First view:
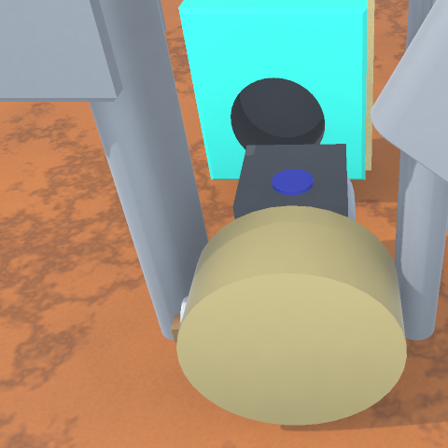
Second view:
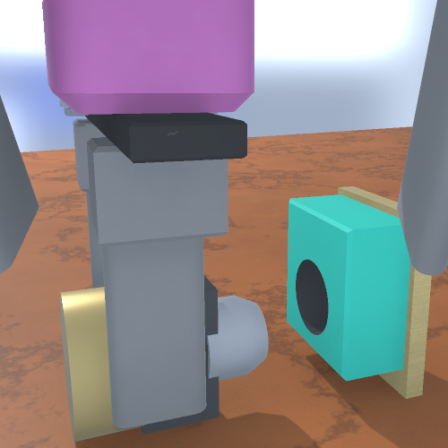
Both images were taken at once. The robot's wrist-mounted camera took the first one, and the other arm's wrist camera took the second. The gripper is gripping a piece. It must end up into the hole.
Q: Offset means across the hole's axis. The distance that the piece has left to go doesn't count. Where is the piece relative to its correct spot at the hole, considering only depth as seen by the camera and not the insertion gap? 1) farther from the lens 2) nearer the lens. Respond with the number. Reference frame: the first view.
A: 1

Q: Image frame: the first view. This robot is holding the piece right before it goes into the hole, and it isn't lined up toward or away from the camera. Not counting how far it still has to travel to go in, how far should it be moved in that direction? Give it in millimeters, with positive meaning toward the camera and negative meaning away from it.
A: +3 mm

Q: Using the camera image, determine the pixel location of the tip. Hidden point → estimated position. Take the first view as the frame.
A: (304, 184)

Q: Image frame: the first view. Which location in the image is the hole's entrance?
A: (278, 123)

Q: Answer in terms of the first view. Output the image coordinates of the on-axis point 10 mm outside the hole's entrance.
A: (273, 142)

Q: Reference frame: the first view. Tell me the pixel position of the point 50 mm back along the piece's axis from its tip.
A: (294, 344)

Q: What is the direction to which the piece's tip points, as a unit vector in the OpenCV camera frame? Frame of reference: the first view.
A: [-0.03, -0.65, 0.76]

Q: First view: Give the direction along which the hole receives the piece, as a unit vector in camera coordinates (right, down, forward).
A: [0.00, -0.65, 0.76]

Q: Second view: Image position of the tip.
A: (256, 331)

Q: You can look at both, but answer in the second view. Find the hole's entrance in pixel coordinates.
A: (311, 297)

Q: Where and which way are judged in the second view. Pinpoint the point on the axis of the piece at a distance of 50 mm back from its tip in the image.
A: (79, 363)

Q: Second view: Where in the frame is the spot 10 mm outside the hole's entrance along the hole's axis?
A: (282, 301)

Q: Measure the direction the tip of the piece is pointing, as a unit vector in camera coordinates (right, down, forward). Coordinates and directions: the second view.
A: [0.92, -0.08, 0.38]

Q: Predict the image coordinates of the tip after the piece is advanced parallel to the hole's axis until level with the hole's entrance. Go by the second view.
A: (321, 321)

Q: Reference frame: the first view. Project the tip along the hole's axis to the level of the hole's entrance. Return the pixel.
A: (310, 140)

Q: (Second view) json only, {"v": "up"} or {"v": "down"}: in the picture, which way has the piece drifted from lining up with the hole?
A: {"v": "down"}

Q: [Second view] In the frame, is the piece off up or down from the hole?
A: down
